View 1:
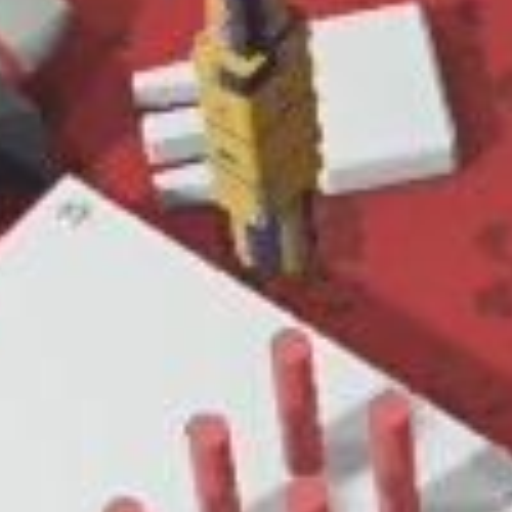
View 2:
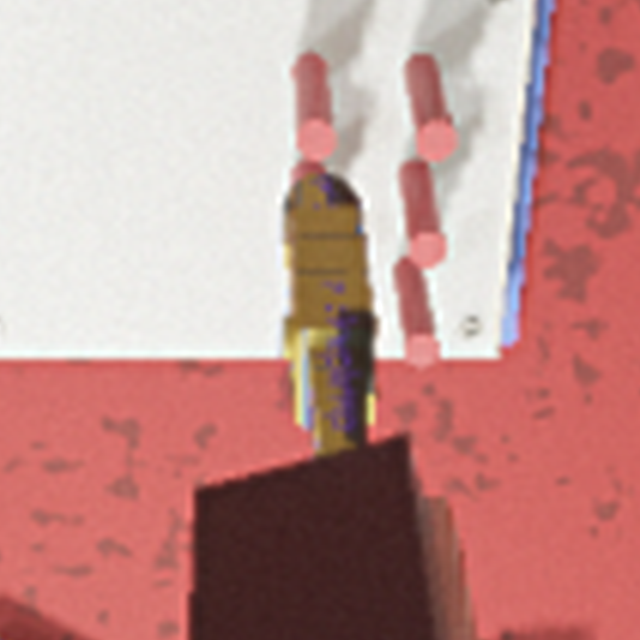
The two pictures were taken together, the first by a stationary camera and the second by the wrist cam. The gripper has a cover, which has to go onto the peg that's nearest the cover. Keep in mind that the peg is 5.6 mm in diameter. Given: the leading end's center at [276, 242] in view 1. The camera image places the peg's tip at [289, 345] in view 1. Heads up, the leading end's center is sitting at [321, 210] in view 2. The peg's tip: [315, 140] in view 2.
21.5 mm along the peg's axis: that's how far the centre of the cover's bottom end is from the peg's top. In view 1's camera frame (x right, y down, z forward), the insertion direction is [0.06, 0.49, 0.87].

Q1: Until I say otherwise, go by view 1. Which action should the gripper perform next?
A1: It's lined up and straight, so guide it straight on.
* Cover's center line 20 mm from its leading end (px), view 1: [263, 141]
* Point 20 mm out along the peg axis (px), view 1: [277, 249]
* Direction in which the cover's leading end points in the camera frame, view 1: [0.06, 0.49, 0.87]
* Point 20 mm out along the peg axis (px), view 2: [321, 205]
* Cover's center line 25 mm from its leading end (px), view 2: [330, 306]
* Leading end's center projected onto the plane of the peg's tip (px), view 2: [315, 140]
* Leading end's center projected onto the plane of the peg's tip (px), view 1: [289, 345]
